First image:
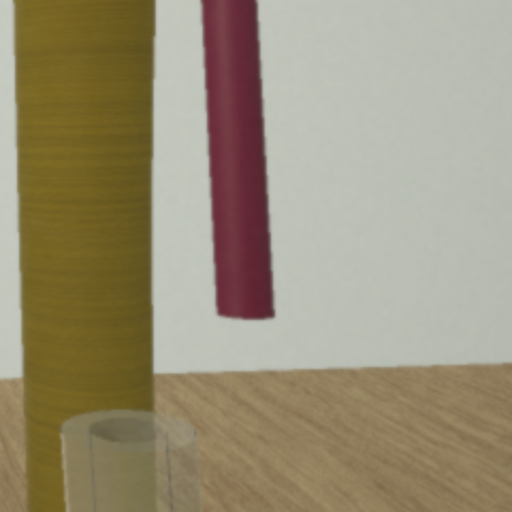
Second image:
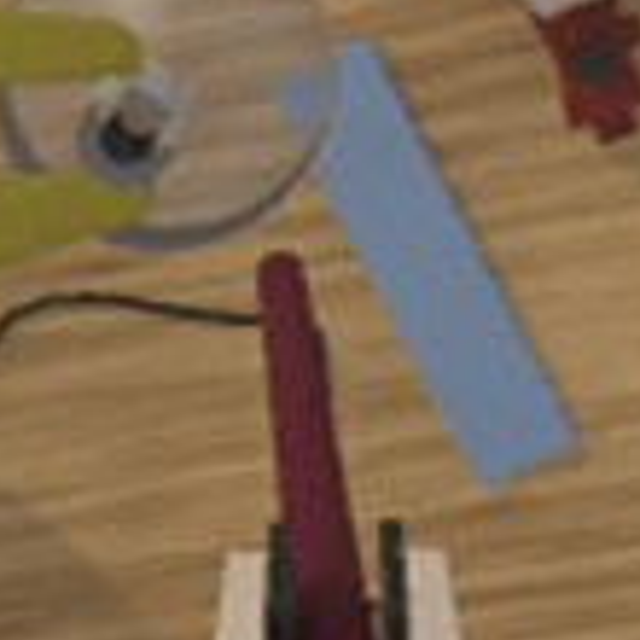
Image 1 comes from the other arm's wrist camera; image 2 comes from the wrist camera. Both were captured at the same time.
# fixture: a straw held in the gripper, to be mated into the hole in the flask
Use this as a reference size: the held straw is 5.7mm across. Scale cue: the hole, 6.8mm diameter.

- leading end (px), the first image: (245, 315)
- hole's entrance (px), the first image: (127, 429)
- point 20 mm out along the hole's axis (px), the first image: (111, 204)
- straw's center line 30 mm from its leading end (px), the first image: (230, 32)
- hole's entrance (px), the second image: (126, 138)
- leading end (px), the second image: (280, 274)
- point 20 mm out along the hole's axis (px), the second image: (112, 163)
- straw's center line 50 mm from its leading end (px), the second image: (298, 396)
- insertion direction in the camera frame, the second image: [-0.02, -0.11, 0.99]
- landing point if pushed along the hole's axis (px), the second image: (280, 264)
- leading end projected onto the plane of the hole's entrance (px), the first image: (250, 373)
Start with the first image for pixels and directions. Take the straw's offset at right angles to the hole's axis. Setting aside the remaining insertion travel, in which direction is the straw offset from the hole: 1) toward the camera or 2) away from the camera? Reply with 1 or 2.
2
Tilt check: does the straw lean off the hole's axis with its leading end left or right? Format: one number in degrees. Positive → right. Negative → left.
-2
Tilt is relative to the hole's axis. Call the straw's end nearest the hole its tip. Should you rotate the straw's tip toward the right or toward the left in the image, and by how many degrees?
Toward the right, 2°
